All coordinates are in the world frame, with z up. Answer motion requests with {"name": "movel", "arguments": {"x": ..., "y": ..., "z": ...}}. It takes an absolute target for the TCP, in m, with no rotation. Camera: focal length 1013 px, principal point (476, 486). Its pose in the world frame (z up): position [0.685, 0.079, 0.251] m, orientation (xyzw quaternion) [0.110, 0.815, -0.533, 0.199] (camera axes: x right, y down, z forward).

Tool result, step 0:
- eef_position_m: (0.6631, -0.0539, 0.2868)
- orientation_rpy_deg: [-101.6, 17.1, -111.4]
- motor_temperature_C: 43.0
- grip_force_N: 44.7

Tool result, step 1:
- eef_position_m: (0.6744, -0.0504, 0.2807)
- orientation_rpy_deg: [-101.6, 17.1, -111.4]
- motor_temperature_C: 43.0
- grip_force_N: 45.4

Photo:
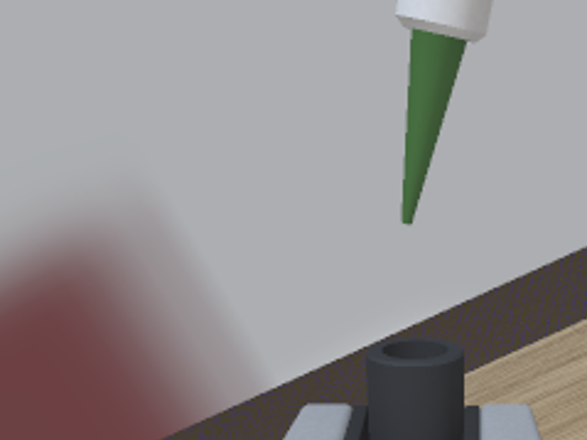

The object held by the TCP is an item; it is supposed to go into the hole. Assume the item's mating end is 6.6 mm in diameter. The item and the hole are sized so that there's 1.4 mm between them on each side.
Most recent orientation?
[-101.6, 17.1, -111.4]
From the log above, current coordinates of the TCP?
(0.6744, -0.0504, 0.2807)
